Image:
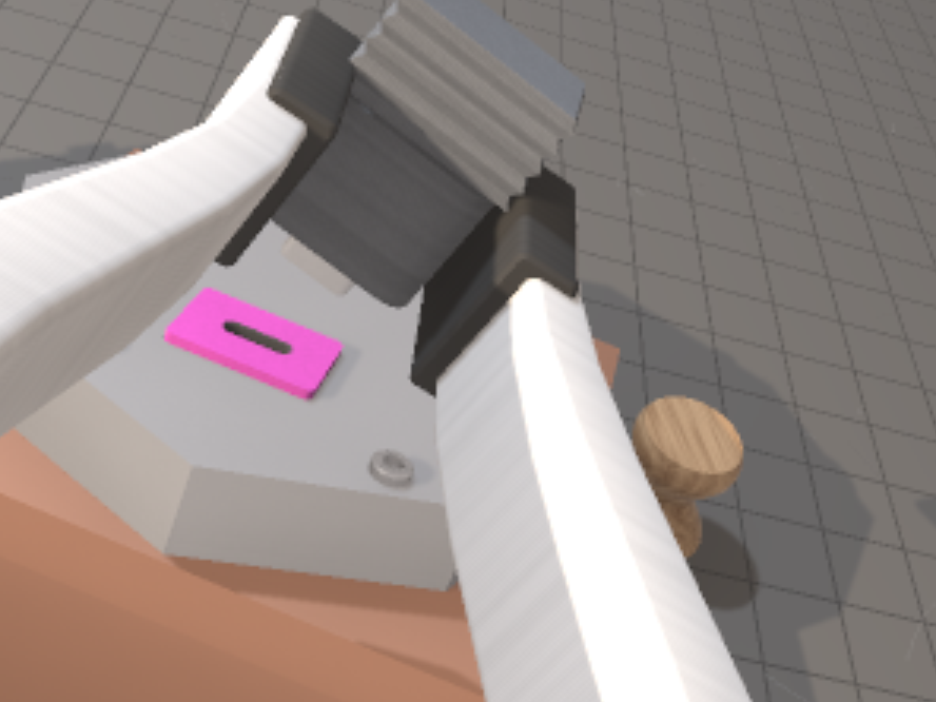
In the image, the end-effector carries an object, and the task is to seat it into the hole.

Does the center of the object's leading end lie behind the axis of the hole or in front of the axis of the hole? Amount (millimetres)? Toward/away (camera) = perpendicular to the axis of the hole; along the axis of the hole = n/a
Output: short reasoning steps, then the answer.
Tip at x=312, y=272, hole at x=257, y=337
Gap along the axis ≈ 27.2 mm
Pushed straight in, it lands at x=245, y=463
Its miss has a component of 123.9 px toward the viewer
Scale that way ≈ 4.48 px/mm
Offset = 123.9 / 4.48 = 27.7 mm
So: in front, 27.7 mm
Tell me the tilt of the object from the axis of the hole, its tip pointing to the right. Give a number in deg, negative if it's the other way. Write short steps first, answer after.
Tip at x=312, y=272
30 mm back along its center line: x=470, y=80
If it were straight, that would be at x=395, y=33
The difference has a component of 85.4 px to the right
At about 9.52 px/mm, that's 85.4 / 9.52 = 9.0 mm
Its rear end leans asin(9.0 / 30) = 17° that way, so its tip points to the left
So: -17
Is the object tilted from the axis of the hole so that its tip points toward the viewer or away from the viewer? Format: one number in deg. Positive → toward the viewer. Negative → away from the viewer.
-4
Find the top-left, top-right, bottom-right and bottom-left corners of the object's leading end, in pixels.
x=284, y=245, x=344, y=290, x=340, y=298, x=278, y=253
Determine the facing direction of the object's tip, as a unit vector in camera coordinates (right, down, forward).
[-0.61, 0.71, 0.34]
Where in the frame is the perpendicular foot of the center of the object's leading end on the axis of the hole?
x=315, y=165
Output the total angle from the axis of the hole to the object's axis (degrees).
18 degrees
